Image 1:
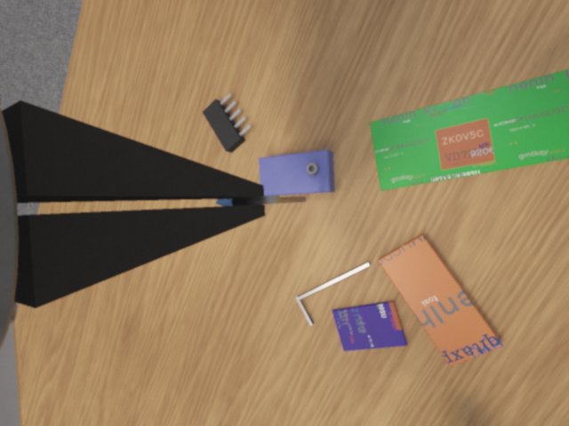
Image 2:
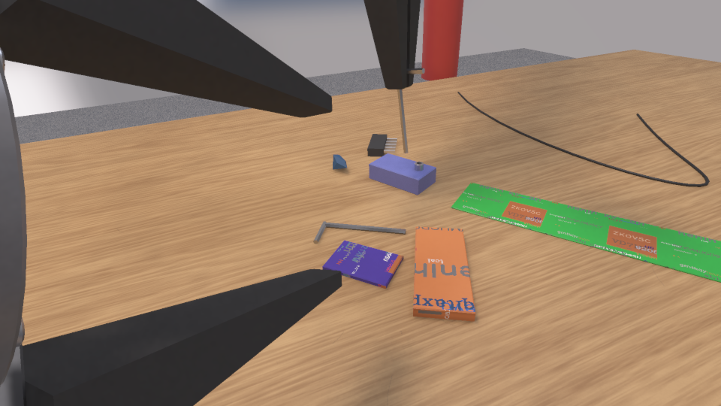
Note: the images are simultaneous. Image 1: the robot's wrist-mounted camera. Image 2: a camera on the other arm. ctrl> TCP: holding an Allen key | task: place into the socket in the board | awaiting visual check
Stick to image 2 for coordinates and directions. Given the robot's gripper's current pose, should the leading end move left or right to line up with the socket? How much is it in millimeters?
right, 11 mm
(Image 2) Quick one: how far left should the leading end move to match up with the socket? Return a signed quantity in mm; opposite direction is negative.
-11
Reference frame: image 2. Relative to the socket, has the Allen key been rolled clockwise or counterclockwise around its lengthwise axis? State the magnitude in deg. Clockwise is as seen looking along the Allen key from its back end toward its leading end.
Unclear from this view: somewhere between 23 degrees clockwise and 18 degrees counterclockwise. A closer look or another angle would help.
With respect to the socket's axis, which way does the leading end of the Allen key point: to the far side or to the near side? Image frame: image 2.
near side
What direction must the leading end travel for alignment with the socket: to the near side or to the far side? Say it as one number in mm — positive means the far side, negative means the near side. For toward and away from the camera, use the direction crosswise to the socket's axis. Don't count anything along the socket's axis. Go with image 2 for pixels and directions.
17
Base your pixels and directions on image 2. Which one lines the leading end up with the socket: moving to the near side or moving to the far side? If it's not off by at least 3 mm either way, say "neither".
far side
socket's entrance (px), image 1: (311, 168)
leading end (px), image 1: (303, 199)
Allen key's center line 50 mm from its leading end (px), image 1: (254, 201)
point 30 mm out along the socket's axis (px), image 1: (295, 164)
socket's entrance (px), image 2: (419, 163)
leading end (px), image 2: (406, 152)
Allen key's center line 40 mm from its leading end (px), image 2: (401, 102)
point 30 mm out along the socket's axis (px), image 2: (420, 129)
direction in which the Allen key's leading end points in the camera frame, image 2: [0.15, 0.89, 0.43]
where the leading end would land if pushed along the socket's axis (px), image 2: (405, 171)
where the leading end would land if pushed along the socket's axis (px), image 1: (312, 198)
